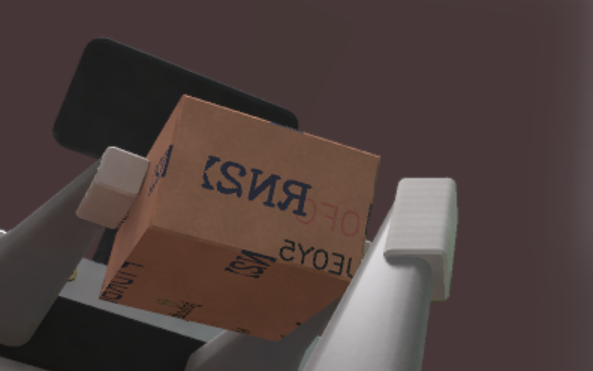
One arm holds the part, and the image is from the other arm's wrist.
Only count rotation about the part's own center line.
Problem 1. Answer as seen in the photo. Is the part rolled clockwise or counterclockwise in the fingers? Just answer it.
Counterclockwise

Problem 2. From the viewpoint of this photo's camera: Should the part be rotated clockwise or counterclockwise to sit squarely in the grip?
Clockwise

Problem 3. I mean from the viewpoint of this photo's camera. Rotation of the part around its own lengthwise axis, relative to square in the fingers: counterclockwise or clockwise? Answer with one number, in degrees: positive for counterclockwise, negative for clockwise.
4

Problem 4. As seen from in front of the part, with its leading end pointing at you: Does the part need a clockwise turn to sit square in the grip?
Yes
